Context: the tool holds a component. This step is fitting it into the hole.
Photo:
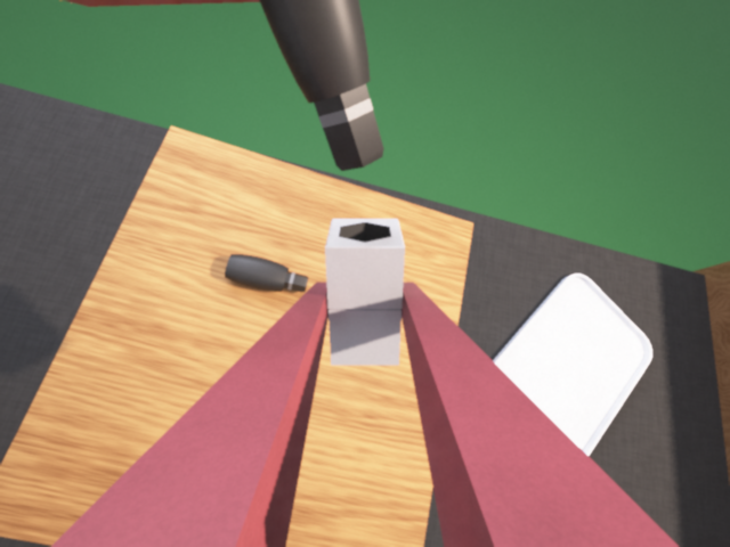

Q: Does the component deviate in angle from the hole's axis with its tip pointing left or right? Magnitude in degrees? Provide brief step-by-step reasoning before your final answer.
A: Tip at [360, 161]
30 mm back along its center line: [332, 73]
If it were straight, that would be at [360, 68]
The difference has a component of 27.2 px left
At about 3.04 px/mm, that's 27.2 / 3.04 = 8.9 mm
Its back end leans asin(8.9 / 30) = 17° that way, so its tip points right
So: 17° right
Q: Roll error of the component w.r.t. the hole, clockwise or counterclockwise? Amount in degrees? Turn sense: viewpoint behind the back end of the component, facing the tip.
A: 5° counterclockwise
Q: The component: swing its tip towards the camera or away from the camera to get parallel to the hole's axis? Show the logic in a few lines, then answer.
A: If it were straight, the component would be seen about 80° from end-on
It's seen about 75° from end-on
Its back end leans 80 - 75 = 5° towards the camera, so its tip points away from the camera
So: towards
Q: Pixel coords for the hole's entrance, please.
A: [364, 231]
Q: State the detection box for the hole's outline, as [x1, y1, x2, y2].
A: [338, 222, 391, 241]
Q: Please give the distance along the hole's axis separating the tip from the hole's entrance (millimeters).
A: 25.9
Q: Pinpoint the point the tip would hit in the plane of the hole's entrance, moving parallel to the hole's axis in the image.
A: [361, 227]
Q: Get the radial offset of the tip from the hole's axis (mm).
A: 4.5
